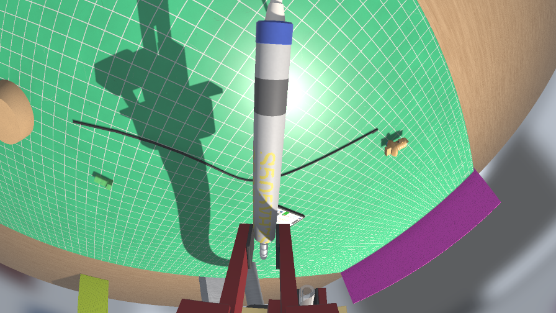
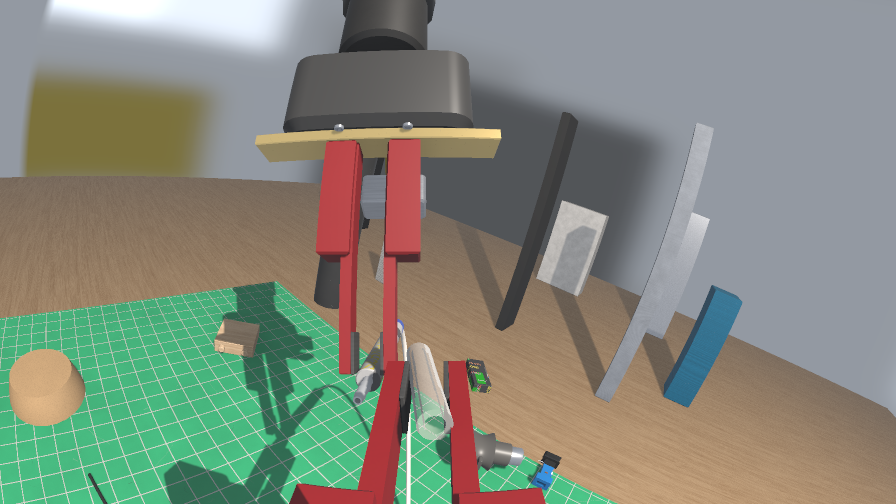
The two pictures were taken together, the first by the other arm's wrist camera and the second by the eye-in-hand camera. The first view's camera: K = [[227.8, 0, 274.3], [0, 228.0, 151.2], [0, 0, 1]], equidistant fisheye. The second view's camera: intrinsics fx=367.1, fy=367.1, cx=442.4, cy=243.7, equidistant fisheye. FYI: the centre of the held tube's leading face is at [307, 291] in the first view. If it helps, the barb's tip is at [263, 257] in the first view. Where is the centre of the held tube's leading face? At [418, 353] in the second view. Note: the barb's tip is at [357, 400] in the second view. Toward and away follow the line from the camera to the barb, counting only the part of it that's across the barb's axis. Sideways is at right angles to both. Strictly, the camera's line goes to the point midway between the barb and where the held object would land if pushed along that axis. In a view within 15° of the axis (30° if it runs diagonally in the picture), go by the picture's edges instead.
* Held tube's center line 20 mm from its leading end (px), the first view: [306, 303]
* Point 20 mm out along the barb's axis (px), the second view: [344, 425]
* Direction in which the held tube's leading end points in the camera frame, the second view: [-0.14, -0.05, 0.99]
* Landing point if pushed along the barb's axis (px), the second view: [419, 351]
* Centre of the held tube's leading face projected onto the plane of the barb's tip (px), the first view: [307, 289]
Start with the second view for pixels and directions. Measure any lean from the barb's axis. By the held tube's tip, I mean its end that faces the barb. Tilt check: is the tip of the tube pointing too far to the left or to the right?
left
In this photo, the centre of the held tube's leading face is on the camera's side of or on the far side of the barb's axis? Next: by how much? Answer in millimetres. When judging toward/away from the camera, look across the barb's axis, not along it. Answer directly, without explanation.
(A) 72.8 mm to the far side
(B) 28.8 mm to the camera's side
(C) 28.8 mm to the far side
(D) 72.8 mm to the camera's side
B
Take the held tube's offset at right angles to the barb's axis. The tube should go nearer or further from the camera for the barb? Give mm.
Further, 28.8 mm.
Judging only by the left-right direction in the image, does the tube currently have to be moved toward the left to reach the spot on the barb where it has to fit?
Yes
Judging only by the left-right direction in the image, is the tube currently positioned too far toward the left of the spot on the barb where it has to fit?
No
